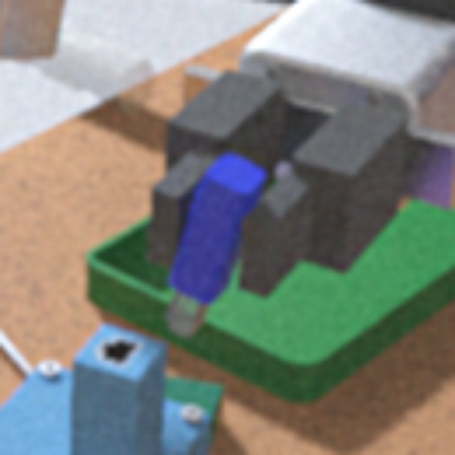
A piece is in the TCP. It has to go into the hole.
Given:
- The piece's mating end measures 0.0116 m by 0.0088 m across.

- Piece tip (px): (185, 324)
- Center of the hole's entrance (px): (120, 351)
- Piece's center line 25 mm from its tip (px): (208, 257)
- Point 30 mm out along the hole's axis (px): (123, 263)
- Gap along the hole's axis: 9.1 mm
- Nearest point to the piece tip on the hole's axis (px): (121, 325)
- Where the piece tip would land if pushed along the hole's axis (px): (184, 350)
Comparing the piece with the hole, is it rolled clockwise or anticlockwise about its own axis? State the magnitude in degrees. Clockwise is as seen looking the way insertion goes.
Can't tell exactly from this view: somewhere between 36.0 degrees clockwise and 1.0 degrees anticlockwise. I'd look again from closer, or from another side.
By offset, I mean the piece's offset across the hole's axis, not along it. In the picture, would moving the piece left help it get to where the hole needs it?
Yes
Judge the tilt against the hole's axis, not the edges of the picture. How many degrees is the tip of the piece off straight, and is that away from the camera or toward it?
4.6°, away from the camera
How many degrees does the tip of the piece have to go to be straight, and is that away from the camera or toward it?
4.6°, toward the camera
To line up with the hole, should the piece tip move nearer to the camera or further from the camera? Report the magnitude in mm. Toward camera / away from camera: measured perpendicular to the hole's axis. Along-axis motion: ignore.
2.6 mm nearer
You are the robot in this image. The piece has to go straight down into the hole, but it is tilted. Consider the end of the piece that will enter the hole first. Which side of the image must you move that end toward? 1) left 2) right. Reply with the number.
2
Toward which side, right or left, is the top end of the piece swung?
right
